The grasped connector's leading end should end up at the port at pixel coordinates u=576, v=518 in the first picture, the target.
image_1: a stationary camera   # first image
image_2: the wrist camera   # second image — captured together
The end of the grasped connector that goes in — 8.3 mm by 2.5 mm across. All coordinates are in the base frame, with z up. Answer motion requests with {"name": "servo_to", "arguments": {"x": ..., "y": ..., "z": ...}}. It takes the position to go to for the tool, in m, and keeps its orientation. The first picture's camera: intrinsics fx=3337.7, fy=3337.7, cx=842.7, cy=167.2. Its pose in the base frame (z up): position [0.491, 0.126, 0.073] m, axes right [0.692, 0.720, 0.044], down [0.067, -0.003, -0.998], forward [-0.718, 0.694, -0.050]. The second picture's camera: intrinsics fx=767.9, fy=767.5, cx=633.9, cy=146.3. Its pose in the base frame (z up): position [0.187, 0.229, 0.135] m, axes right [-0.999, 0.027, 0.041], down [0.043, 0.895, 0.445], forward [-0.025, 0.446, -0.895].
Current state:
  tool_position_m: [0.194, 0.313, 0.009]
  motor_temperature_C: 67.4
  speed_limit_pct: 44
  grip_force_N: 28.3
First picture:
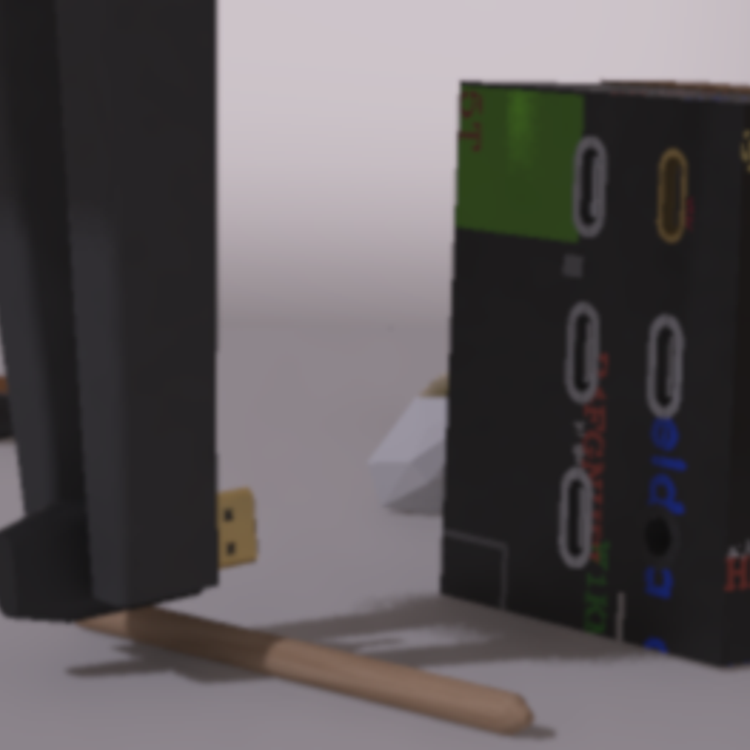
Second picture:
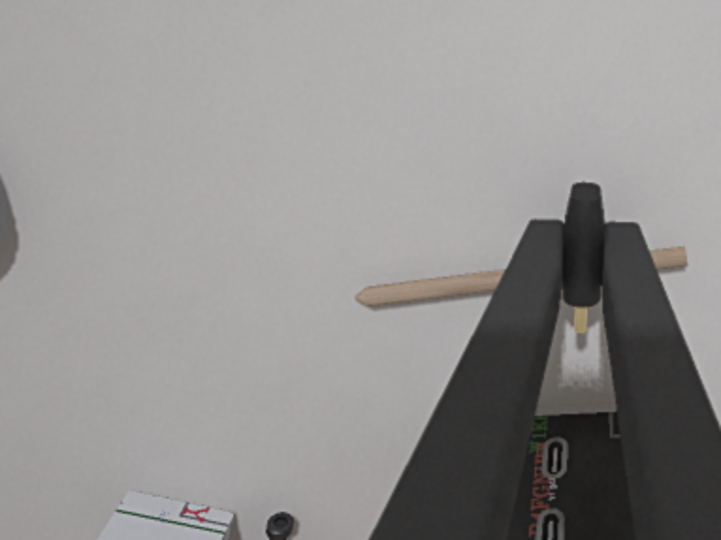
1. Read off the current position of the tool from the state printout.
[0.194, 0.313, 0.009]
